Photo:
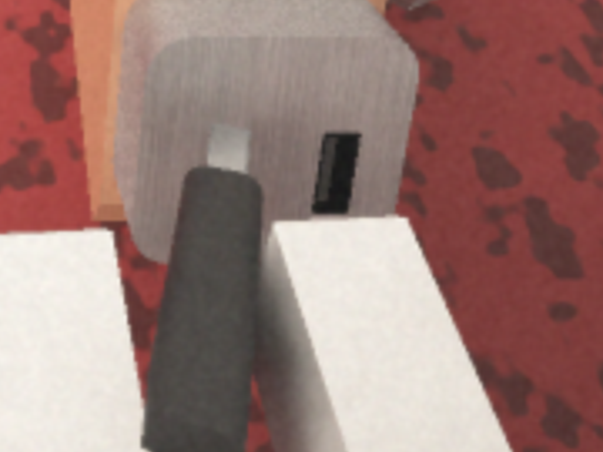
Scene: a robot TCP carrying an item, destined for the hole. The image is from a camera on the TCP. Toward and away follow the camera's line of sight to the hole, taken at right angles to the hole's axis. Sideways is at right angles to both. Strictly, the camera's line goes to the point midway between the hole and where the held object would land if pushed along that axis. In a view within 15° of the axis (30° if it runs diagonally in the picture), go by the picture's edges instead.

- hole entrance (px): (336, 173)
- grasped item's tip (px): (228, 168)
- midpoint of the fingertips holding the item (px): (178, 277)
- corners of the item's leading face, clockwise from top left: (211, 121), (251, 128), (244, 214), (205, 207)
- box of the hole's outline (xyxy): [310, 131, 361, 214]
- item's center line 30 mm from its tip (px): (203, 372)
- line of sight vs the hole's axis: 44°
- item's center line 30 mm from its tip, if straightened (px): (326, 388)
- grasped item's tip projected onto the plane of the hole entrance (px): (213, 136)
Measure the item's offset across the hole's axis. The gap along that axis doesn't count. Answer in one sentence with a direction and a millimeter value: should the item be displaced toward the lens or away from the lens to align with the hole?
It should be displaced 13.2 mm away from the lens.
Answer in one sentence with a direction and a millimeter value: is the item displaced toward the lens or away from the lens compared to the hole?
It is displaced 13.2 mm toward the lens.
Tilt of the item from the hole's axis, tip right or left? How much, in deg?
right, 18°
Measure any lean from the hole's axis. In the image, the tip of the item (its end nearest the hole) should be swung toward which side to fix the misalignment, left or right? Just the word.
left
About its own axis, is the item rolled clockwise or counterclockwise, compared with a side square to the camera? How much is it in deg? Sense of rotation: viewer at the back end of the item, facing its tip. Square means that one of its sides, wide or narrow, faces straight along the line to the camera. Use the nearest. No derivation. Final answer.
counterclockwise, 2°
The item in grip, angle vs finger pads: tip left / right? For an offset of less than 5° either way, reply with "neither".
right
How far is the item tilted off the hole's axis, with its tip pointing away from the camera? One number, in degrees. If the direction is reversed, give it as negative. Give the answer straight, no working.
11
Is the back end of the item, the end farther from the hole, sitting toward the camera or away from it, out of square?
Toward the camera
